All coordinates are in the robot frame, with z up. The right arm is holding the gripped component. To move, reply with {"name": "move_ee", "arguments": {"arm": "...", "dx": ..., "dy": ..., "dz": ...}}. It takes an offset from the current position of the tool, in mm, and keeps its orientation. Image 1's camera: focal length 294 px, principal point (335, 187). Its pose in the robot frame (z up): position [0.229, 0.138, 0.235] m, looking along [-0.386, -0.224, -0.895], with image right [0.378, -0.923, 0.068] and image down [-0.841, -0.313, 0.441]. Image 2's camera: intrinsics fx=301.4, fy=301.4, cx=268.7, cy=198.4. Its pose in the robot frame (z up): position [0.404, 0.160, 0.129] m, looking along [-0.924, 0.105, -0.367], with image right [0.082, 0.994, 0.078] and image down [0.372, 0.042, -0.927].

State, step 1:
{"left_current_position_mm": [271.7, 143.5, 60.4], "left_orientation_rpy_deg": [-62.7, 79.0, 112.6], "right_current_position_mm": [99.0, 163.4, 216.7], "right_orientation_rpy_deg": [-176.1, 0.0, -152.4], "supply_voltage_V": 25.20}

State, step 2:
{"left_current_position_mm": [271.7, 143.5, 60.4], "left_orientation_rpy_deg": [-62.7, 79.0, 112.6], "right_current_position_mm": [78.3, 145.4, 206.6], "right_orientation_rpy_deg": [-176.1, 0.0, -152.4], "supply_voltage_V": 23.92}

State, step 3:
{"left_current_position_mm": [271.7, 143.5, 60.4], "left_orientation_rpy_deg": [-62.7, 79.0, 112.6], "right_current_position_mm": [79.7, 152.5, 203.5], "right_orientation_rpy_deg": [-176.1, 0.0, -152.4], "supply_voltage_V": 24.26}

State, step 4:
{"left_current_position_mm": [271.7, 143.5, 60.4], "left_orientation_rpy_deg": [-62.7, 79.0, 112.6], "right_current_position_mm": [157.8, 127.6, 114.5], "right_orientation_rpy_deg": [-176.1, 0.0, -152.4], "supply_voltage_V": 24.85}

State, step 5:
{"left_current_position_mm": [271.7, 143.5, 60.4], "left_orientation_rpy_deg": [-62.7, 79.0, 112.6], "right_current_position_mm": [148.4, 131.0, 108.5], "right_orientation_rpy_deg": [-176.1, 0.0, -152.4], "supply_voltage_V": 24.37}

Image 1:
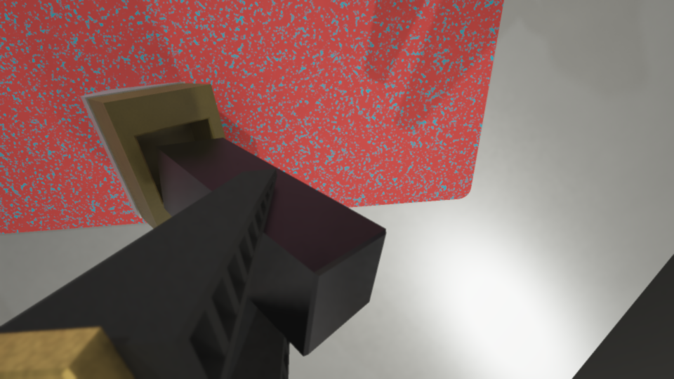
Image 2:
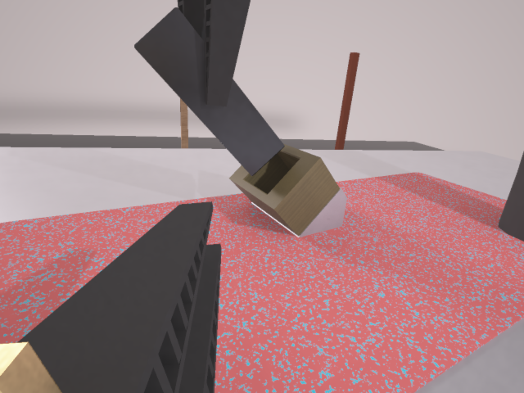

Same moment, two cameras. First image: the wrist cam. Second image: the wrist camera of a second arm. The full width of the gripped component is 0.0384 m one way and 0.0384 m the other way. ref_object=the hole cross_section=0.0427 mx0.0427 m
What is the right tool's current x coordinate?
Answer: 148.4
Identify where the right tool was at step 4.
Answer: [157.8, 127.6, 114.5]
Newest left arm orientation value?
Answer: [-62.7, 79.0, 112.6]
